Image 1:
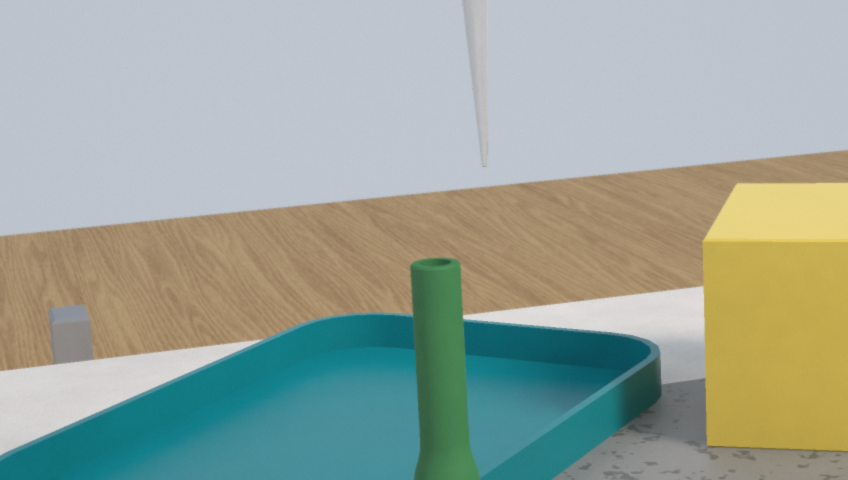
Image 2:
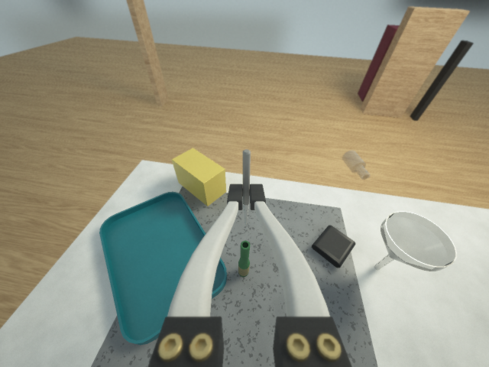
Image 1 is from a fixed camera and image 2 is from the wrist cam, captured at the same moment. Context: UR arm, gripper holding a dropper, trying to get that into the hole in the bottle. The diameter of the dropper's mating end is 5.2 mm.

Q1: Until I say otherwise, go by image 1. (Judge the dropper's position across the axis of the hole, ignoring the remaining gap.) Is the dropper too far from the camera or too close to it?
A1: Too far from the camera, by 5.1 mm.
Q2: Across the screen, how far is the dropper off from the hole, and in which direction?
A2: 10.4 mm to the right
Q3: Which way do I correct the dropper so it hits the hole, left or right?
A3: left
